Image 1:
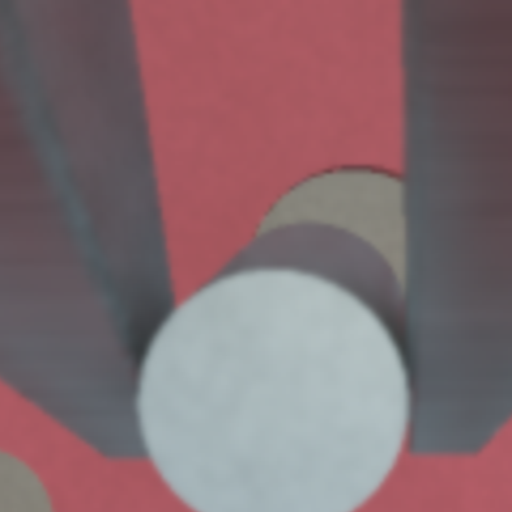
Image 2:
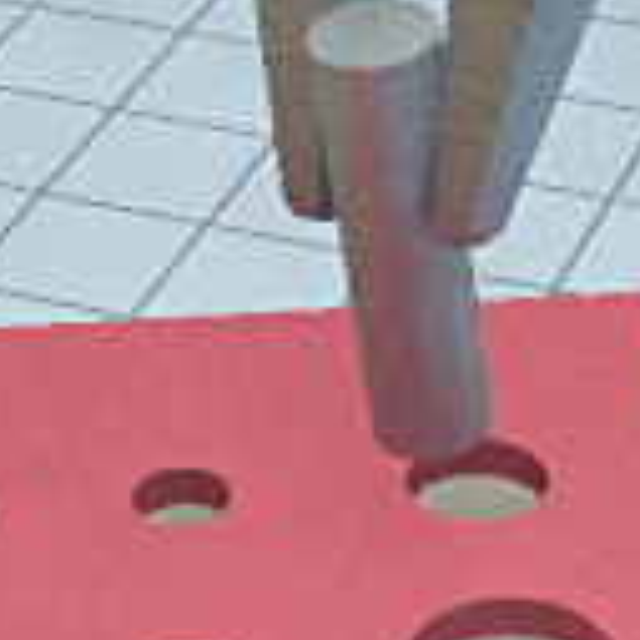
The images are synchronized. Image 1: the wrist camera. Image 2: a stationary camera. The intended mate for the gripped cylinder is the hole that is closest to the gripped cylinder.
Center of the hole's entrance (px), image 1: (357, 275)
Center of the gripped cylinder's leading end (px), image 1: (309, 320)
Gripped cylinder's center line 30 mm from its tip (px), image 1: (283, 380)
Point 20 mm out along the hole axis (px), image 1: (381, 258)
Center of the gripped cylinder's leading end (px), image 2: (432, 421)
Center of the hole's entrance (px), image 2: (477, 479)
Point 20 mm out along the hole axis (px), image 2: (478, 280)
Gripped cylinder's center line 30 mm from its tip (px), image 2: (387, 123)
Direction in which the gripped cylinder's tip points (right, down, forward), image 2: [0.12, 0.77, 0.62]
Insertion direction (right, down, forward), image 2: [0.01, 0.81, 0.58]
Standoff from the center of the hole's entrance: 6.6 mm
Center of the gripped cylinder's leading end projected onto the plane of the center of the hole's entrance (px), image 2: (432, 486)
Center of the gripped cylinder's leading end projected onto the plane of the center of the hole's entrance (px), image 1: (304, 322)

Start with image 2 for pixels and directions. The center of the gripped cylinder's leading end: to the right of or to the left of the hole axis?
Left

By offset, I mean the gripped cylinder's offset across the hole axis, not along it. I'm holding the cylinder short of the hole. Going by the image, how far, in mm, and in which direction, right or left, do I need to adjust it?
3.8 mm, right

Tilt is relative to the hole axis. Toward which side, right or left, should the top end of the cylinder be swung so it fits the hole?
right

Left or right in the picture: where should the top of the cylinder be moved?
Right

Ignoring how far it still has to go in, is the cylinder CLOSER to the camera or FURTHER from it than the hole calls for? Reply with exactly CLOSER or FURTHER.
CLOSER

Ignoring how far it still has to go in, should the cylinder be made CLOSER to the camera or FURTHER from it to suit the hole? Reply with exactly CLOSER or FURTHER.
FURTHER

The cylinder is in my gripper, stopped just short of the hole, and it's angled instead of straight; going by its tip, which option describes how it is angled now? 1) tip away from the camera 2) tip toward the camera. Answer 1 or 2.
1
